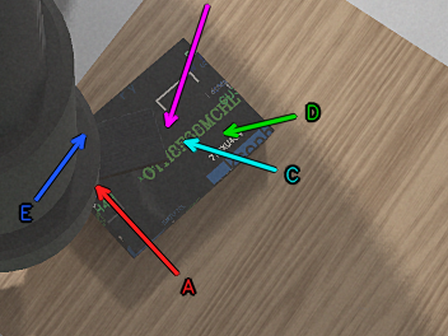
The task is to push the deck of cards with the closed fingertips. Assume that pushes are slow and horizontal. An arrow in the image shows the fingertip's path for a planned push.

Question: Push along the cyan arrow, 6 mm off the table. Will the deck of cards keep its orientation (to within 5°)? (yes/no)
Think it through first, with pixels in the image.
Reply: The push goes from (274, 169) to (186, 142).
In the image, it goes mostly left.
The center of mass is at (158, 148).
The push's line passes above the center of mass.
Pushing left, above the center of mass, turns it counterclockwise.
Answer: no
